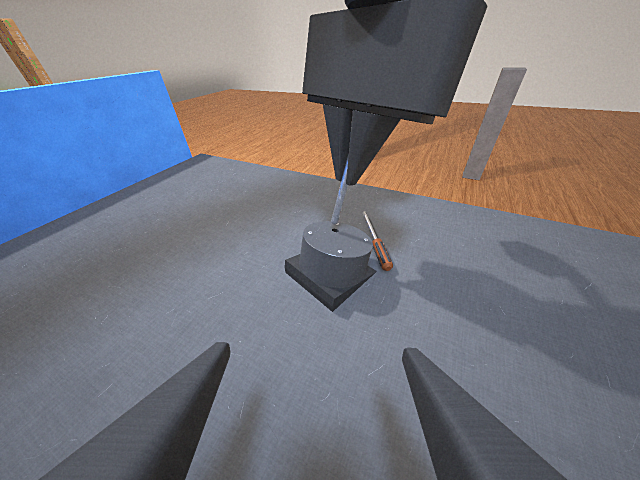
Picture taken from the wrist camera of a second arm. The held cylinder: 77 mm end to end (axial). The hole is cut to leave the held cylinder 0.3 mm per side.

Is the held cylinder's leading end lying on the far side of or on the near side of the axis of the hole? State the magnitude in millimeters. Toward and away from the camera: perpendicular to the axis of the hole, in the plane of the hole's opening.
Can't tell exactly from this view: probably between 9 mm to the near side and 2 mm to the far side. I'd look again from closer, or from another side.

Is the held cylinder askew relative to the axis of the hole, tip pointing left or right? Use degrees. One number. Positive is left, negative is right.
+3

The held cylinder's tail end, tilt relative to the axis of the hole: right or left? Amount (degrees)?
Right, 3 degrees

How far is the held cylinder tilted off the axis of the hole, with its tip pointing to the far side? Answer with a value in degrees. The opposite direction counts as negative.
+3

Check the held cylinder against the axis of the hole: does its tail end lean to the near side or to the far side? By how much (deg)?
Near side, 3 degrees

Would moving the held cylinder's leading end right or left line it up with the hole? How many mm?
Right, 3 mm

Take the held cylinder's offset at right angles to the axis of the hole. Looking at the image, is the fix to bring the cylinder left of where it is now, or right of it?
The fix is to bring it right.

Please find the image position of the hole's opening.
(335, 230)

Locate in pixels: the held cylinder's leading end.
(333, 223)

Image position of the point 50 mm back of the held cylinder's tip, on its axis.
(345, 181)

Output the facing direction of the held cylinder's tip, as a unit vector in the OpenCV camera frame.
[-0.20, 0.82, 0.53]

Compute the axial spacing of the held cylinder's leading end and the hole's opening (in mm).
8 mm

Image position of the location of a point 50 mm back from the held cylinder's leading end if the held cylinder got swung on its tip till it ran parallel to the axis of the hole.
(342, 180)
